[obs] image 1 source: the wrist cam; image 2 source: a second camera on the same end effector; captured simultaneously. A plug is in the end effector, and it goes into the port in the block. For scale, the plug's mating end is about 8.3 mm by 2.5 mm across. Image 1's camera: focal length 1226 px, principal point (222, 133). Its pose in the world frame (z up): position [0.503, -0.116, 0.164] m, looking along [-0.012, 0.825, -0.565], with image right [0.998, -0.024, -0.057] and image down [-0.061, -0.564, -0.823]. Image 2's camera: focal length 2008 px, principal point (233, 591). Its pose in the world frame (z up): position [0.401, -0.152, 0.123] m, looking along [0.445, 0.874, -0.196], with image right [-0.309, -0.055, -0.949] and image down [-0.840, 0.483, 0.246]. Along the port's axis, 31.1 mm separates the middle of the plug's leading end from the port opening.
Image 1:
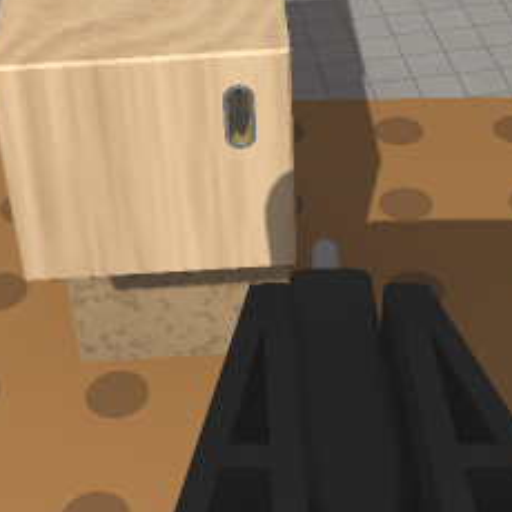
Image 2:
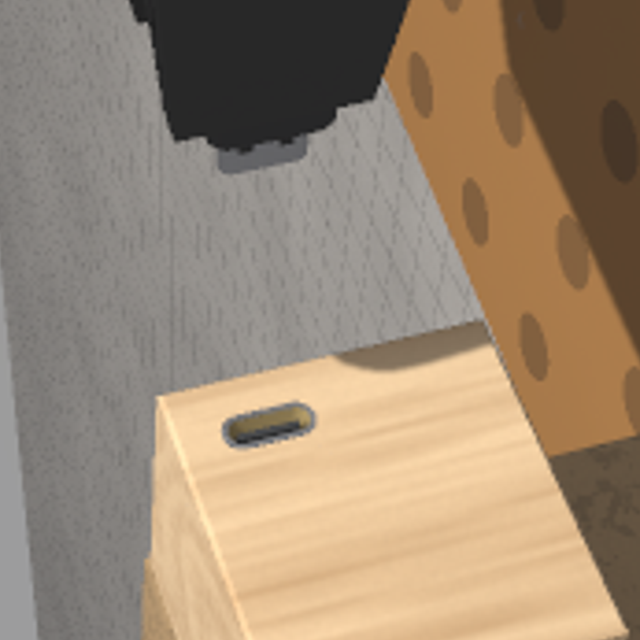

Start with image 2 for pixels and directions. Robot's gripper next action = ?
Swing the plug's rear end 3° right and 3° to the far side, pivoting on its tip. Twist it 3° counterclockwise, as seen from its rear end. Shift the plug 3.5 mm right and 7.2 mm to the near side. Then guide it straight in.
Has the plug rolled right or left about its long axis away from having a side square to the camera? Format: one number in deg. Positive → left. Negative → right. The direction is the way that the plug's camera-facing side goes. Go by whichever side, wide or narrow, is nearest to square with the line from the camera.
-16
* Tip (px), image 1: (323, 269)
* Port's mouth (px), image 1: (239, 117)
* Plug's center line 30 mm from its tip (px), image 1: (347, 476)
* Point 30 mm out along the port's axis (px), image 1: (249, 269)
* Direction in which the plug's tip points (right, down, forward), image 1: [0.00, -0.51, 0.86]
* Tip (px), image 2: (261, 158)
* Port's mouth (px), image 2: (269, 425)
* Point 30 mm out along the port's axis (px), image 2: (293, 234)
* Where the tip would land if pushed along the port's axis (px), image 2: (241, 363)
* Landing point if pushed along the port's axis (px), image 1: (301, 111)
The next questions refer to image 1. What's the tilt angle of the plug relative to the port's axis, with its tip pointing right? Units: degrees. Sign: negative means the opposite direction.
1
